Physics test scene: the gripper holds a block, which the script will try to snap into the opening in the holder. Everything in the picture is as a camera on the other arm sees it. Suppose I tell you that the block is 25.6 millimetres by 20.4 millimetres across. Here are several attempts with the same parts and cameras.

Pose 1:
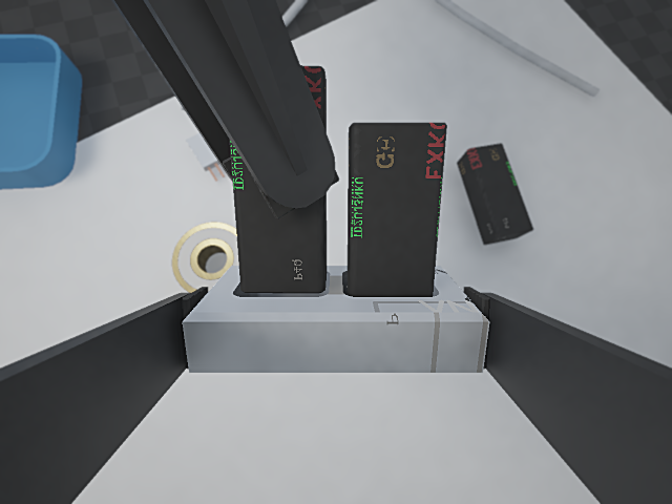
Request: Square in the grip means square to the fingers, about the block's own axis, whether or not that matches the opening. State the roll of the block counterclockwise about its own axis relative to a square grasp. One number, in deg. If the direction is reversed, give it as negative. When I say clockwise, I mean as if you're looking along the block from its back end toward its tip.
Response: -28

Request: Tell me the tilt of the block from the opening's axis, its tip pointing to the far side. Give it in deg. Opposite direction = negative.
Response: 0

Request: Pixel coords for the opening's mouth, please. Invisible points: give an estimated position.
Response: (284, 282)

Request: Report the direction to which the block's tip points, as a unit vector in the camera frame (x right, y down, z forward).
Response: [-0.01, 0.96, 0.29]

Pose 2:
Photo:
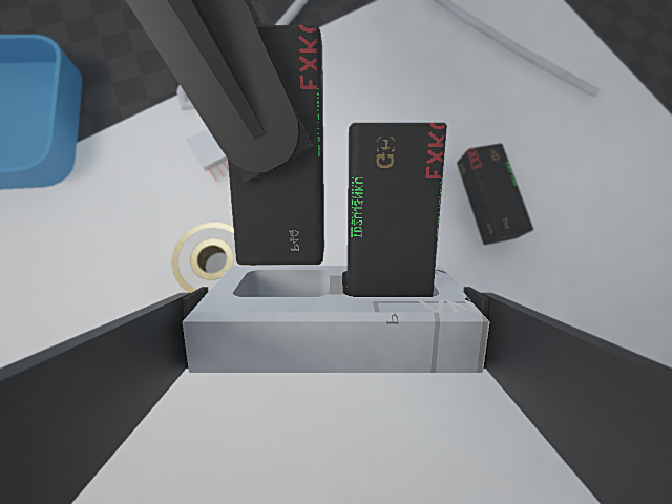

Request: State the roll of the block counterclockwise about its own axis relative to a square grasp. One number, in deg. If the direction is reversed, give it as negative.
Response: 0

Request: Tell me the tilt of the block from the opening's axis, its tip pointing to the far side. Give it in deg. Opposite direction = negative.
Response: 0

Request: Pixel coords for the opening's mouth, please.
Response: (284, 282)

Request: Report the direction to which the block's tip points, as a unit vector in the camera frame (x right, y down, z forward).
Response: [0.00, 0.96, 0.28]

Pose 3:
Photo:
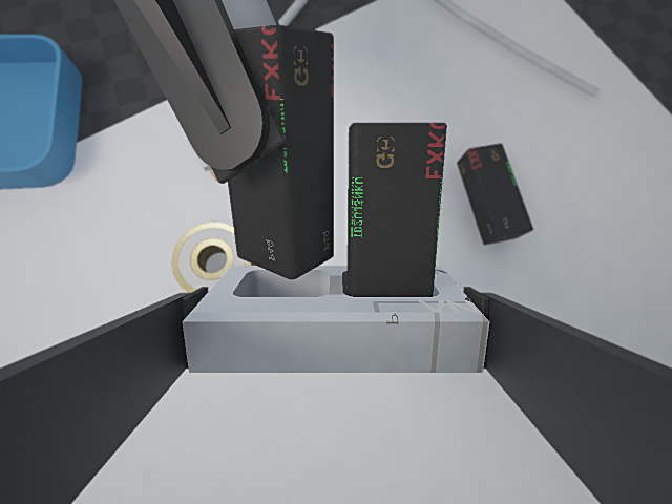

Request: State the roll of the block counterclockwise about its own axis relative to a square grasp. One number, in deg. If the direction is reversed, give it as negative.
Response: -17

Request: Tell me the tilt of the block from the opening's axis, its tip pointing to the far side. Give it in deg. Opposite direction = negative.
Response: 9

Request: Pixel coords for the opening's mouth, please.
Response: (284, 282)

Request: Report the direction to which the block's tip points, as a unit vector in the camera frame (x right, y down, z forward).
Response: [0.00, 0.90, 0.44]

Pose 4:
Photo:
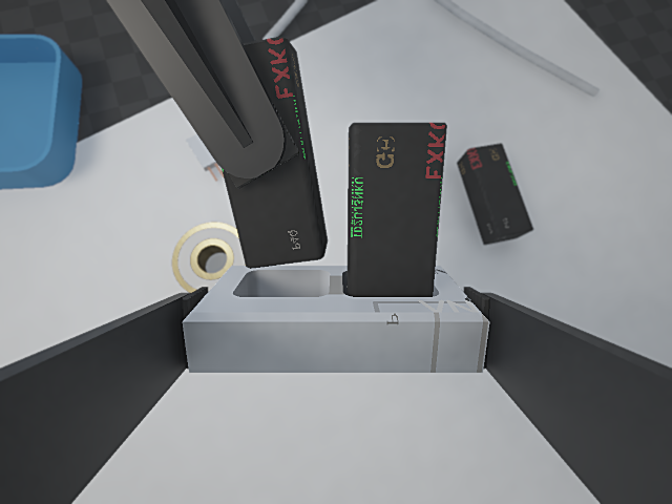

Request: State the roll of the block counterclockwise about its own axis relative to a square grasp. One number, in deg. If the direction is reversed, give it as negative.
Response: 0

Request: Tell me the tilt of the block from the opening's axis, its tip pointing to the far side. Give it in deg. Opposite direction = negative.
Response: 1

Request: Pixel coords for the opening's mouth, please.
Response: (284, 282)

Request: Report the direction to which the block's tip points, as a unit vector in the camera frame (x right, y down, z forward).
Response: [0.15, 0.94, 0.32]

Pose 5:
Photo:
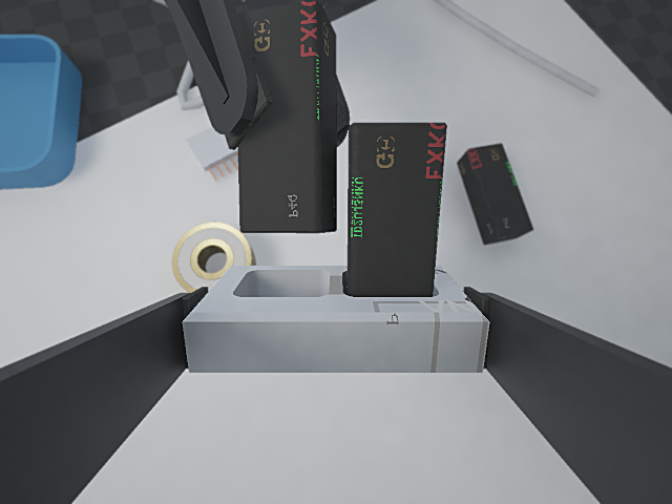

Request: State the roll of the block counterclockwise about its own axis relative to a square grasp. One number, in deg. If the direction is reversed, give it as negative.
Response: 29

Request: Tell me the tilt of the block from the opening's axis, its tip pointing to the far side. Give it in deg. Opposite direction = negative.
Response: -12

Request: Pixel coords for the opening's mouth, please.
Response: (284, 282)

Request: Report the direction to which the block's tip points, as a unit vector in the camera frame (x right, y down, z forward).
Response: [0.00, 1.00, 0.08]

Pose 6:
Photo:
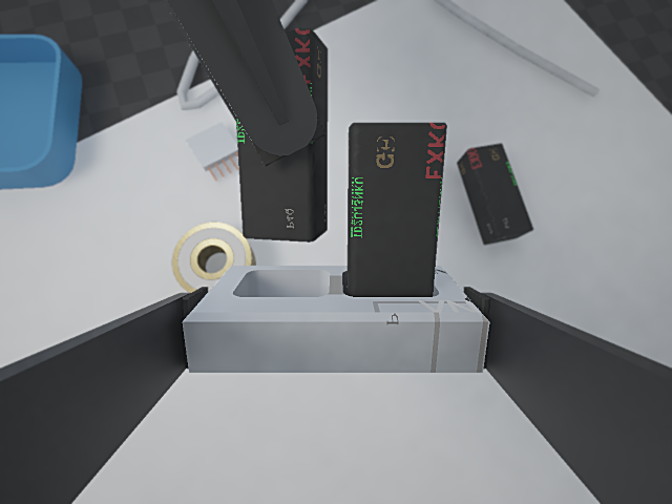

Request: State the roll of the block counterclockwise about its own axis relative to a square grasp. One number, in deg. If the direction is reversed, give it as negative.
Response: -26

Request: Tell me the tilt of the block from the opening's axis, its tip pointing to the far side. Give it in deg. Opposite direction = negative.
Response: -2

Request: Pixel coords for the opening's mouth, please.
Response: (284, 282)

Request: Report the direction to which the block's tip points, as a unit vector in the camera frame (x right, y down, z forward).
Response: [-0.01, 0.97, 0.25]

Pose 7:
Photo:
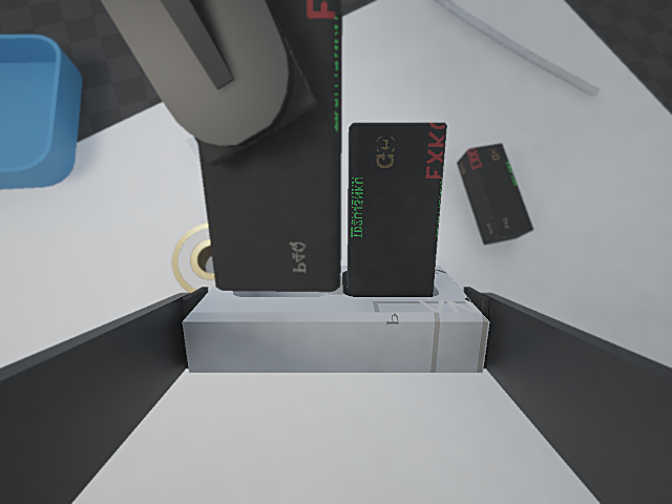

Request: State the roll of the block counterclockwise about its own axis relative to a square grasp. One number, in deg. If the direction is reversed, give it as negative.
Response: 7

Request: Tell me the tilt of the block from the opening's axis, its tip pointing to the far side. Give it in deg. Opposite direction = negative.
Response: 3

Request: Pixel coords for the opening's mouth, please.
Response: (284, 282)

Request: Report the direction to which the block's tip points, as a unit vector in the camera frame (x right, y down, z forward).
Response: [0.00, 0.94, 0.34]
